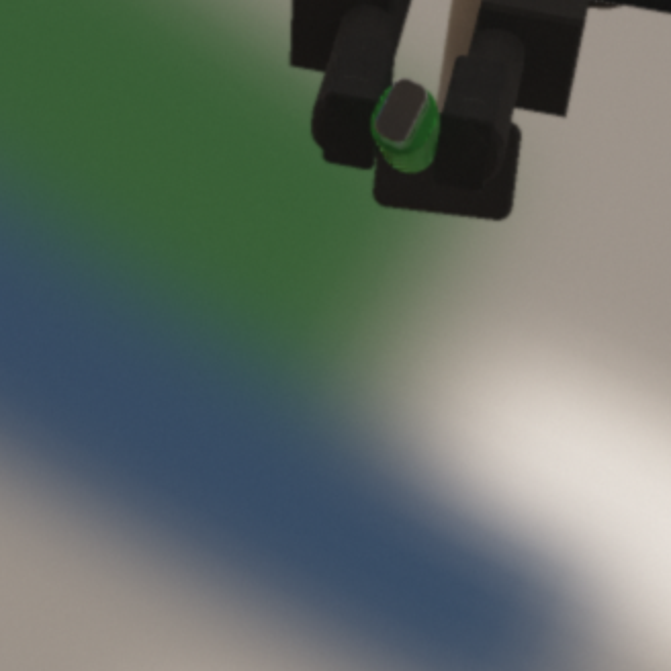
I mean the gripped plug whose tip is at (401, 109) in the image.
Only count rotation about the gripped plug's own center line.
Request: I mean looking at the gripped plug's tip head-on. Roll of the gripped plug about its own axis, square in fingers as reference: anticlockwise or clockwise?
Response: clockwise
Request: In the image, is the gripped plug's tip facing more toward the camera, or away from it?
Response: toward
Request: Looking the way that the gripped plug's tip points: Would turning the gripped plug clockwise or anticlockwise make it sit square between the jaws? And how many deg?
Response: 16 degrees clockwise
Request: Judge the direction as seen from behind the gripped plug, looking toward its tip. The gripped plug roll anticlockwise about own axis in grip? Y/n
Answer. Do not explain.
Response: yes
